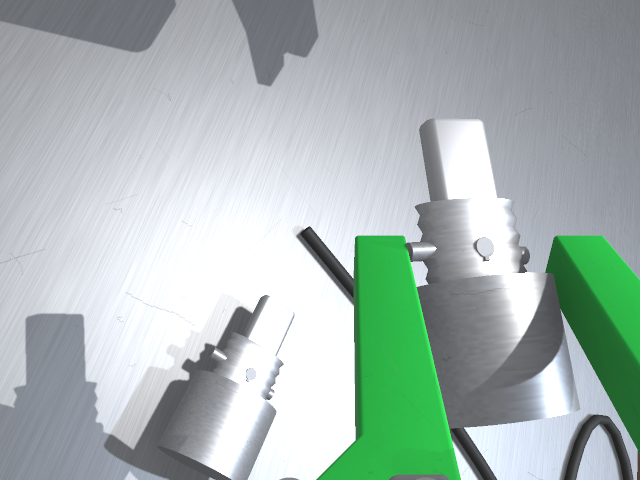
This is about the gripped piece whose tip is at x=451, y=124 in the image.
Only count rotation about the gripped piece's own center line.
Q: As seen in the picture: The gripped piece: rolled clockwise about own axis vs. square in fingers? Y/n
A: Yes

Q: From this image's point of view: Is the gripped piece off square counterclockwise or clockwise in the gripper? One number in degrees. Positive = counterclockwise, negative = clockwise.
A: -17
